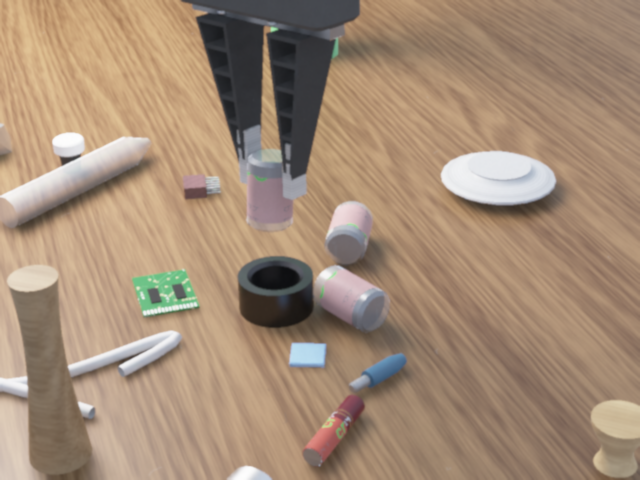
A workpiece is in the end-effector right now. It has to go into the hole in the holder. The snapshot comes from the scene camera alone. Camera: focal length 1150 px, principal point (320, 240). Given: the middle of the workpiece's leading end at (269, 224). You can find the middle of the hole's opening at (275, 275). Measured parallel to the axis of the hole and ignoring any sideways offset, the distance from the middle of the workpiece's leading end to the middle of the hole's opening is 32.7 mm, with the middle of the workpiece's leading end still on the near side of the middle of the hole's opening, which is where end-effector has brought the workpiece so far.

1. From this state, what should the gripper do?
Swing the workpiece's back end 3° left and 5° closer to the camera, pivoting on its lower end. Shift the workpiece 2.1 mm right and 2.0 mm farther from the camera. Then guide it straight in.
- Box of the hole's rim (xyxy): [250, 262, 299, 288]
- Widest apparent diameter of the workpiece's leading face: 38 px
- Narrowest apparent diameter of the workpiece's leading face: 15 px
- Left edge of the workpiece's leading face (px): (250, 224)
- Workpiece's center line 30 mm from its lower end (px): (270, 171)
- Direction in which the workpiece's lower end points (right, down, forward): [-0.04, 0.91, 0.41]
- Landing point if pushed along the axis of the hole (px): (271, 277)
